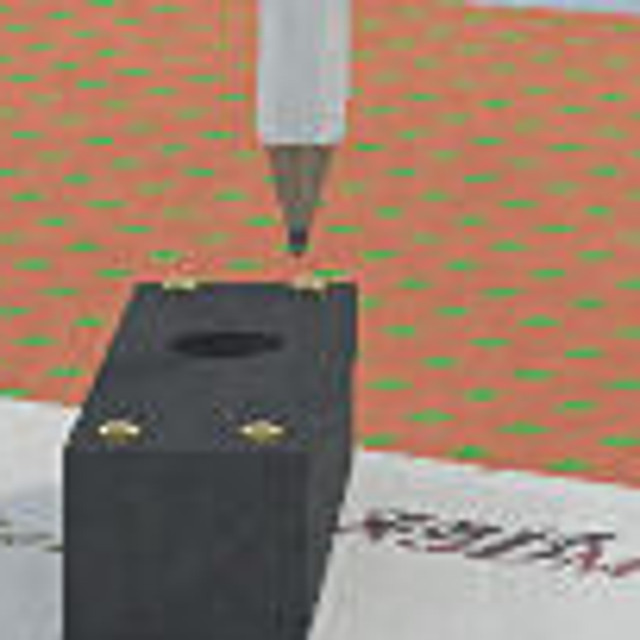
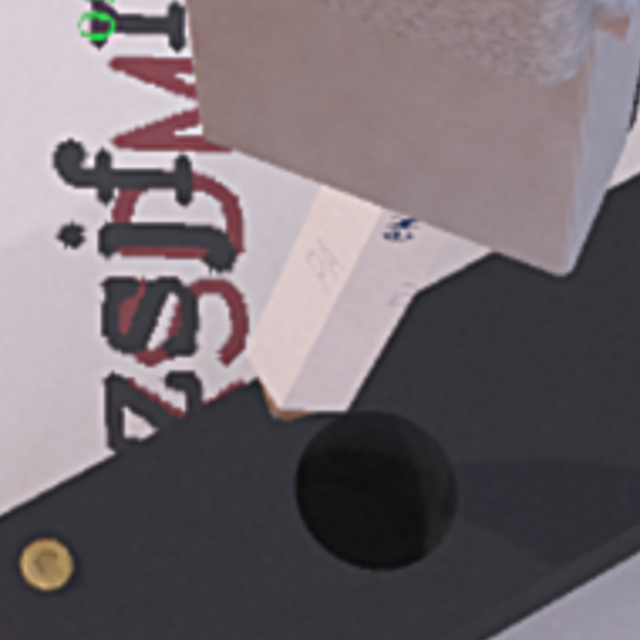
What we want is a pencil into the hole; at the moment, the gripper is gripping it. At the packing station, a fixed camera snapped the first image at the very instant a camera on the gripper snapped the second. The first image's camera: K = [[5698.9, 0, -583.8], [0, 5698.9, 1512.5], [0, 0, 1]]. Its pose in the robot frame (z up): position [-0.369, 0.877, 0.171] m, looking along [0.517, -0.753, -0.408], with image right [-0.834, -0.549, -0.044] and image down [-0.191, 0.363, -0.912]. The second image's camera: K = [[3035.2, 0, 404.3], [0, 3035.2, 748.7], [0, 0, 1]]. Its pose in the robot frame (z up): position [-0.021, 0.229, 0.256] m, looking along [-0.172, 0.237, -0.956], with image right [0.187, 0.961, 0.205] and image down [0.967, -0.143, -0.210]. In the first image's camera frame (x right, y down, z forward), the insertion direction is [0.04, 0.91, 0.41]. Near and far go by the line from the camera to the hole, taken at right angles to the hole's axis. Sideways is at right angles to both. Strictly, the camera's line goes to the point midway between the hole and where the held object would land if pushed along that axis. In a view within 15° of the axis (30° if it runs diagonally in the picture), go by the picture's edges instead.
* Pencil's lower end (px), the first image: (297, 256)
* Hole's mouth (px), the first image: (225, 344)
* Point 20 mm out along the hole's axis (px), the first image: (227, 167)
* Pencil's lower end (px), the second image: (279, 415)
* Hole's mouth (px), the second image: (376, 490)
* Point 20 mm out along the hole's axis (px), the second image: (428, 413)
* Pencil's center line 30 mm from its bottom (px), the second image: (353, 272)
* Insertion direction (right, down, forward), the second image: [-0.20, 0.21, 0.96]
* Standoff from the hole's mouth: 8.6 mm
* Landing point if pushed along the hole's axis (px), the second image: (261, 448)
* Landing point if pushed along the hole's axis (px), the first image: (296, 331)
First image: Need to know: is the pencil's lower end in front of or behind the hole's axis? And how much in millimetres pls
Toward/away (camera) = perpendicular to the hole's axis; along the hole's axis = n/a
Behind, 5.9 mm
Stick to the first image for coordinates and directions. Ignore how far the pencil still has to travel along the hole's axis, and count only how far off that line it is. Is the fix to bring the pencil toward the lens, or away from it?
Toward the lens, 5.9 mm.
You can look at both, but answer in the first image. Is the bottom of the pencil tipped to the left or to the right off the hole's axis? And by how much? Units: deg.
Left, 1 degree
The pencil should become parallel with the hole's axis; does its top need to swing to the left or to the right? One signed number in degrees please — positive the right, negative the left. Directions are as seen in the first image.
-1
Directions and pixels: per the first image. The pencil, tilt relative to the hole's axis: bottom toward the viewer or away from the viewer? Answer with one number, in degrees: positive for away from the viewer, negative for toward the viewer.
+1
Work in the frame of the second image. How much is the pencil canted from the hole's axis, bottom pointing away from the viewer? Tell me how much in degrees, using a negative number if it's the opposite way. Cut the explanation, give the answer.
-1
